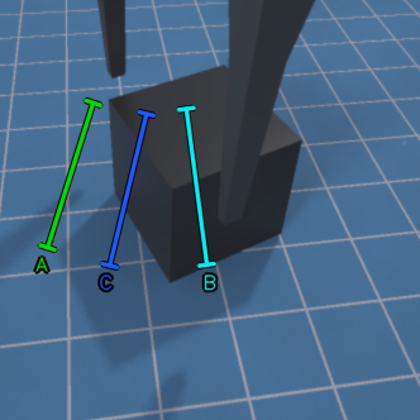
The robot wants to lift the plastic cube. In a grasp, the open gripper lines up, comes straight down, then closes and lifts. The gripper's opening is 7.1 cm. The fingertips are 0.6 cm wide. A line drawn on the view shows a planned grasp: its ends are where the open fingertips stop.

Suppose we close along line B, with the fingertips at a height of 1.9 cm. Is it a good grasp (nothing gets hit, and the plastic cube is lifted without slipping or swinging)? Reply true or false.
true
